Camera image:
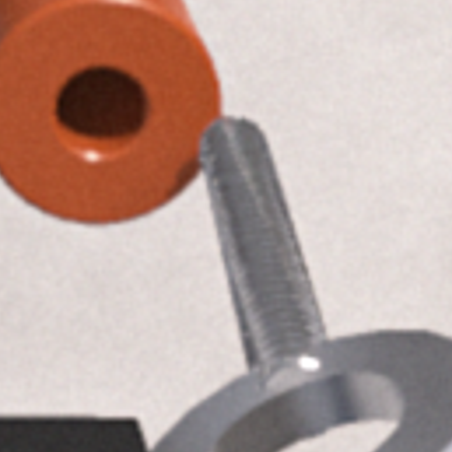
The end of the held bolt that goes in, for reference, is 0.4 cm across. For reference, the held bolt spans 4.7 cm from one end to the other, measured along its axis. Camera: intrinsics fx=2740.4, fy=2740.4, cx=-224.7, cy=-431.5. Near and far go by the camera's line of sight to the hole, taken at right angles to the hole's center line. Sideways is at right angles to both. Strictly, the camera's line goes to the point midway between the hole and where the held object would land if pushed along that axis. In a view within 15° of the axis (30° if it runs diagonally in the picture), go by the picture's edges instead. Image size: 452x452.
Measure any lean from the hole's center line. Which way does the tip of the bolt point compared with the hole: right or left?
Right
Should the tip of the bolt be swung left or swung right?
It should be swung left.
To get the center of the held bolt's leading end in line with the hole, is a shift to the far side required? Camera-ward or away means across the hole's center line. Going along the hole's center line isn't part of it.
No
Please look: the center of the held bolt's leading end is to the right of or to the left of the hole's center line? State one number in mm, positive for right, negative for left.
+6.2
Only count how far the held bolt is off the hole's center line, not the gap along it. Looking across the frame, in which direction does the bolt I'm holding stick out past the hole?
To the right.
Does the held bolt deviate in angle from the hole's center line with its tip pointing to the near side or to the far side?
Far side
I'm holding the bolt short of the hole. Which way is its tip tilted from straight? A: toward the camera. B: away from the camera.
B
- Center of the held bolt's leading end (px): [233, 146]
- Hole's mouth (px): [101, 112]
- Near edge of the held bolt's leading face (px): [220, 115]
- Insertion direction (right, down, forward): [-0.01, -0.17, 0.99]
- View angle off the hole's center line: 22°
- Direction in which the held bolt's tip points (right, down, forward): [0.07, -0.14, 0.99]
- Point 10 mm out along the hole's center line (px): [125, 180]
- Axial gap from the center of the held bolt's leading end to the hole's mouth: 1.5 mm
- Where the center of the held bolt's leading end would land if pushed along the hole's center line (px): [228, 136]
